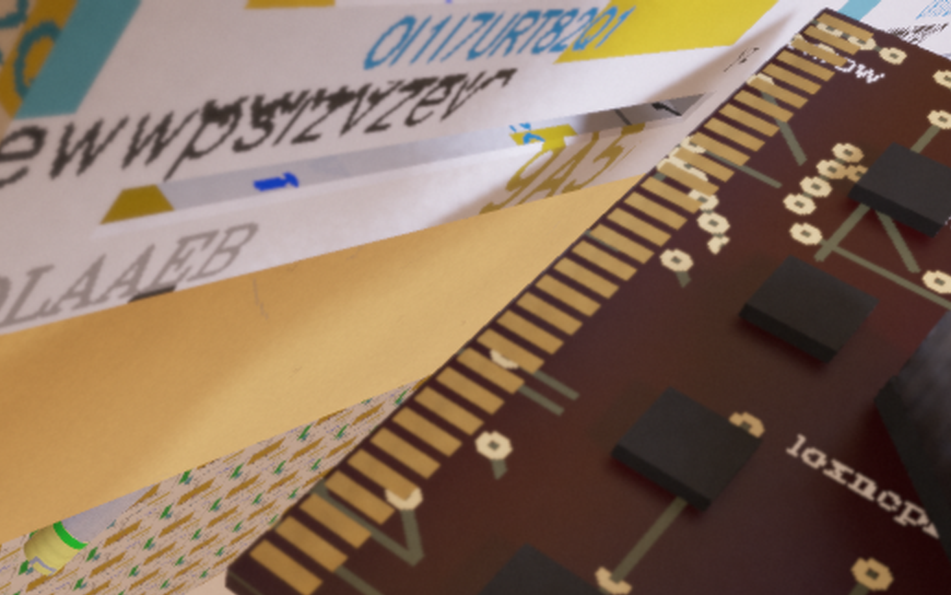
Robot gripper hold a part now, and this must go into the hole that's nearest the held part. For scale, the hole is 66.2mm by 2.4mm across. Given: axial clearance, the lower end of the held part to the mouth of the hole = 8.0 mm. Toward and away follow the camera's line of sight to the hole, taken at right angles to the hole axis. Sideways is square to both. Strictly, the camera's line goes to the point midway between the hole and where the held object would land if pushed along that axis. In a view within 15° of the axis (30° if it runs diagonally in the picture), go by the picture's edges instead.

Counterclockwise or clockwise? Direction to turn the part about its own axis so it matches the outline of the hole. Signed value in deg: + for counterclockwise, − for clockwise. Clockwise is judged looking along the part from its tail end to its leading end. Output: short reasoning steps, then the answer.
Across its leading end, its midline runs from (568, 256) to (577, 236)
Matched to the hole, that would run from (566, 258) to (579, 234)
So it's rolled about 20° counterclockwise
So: -20
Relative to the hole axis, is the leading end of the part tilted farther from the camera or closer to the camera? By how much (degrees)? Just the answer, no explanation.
3 degrees farther
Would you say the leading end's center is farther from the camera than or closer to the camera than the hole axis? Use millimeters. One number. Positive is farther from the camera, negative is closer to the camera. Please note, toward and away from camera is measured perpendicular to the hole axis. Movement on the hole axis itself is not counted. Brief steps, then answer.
Leading end at (573, 246), hole at (486, 146)
Gap along the axis ≈ 8.0 mm
Pushed straight in, it lands at (491, 148)
Its miss has a component of 5.5 px farther from the camera
Scale that way ≈ 4.51 px/mm
Offset = 5.5 / 4.51 = 1.2 mm
So: 1.2
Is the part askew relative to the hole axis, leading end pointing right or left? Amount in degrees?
19 degrees left
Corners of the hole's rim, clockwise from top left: (131, 193), (707, 96), (682, 119), (105, 231)
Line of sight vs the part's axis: 78 degrees
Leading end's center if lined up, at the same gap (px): (568, 245)
